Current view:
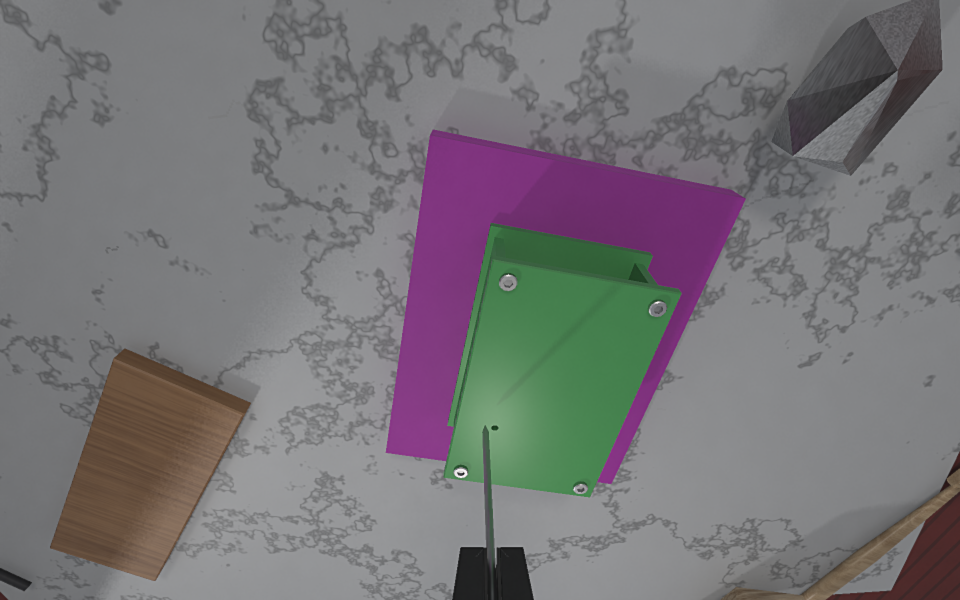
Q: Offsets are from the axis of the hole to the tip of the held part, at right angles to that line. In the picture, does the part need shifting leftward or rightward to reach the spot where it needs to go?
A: It needs shifting rightward.

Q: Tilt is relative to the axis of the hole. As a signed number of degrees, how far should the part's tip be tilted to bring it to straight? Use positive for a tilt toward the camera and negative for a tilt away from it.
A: +3°

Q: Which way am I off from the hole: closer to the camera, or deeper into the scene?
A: Closer to the camera.

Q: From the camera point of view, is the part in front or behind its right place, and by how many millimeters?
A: In front, 5.1 mm

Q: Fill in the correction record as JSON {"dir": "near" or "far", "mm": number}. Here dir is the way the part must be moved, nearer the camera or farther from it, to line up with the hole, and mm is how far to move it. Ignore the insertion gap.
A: {"dir": "far", "mm": 5.1}
